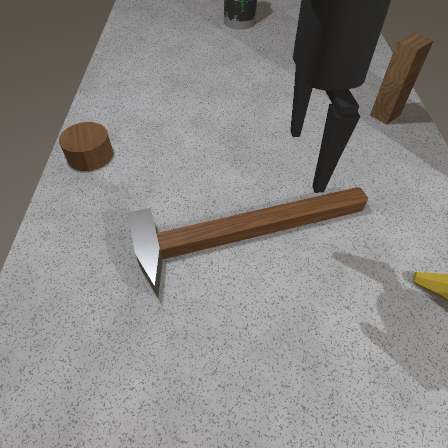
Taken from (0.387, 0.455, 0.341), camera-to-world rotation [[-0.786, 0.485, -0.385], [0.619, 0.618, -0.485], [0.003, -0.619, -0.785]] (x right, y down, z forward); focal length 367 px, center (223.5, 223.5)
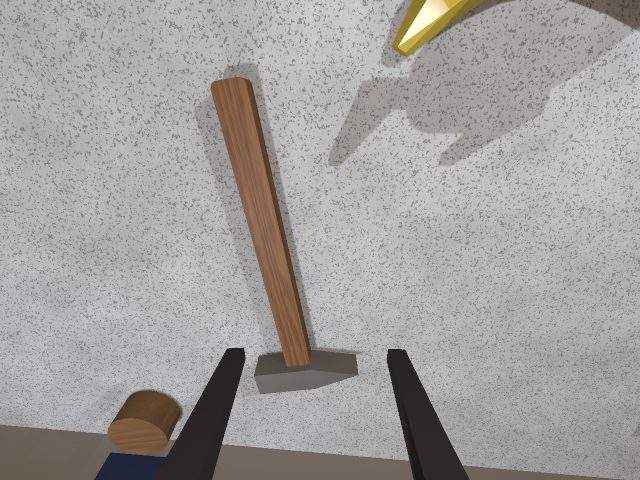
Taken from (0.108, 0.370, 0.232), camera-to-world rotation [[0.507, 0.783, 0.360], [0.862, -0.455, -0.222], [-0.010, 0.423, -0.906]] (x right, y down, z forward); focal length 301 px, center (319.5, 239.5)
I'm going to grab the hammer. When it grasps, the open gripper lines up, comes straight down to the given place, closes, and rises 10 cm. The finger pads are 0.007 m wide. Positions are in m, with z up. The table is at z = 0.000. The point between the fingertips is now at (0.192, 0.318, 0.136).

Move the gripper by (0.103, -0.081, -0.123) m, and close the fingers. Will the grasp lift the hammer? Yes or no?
Yes

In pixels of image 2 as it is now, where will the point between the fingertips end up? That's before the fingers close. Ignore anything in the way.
(301, 356)

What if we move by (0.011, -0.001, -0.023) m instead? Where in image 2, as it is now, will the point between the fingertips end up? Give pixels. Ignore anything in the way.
(325, 333)

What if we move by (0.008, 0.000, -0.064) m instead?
(324, 283)

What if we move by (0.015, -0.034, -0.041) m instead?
(281, 338)

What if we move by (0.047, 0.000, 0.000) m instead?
(365, 416)

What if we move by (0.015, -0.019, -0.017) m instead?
(298, 361)

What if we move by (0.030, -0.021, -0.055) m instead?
(313, 331)

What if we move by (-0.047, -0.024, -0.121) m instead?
(260, 202)

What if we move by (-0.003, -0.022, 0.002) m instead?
(269, 369)
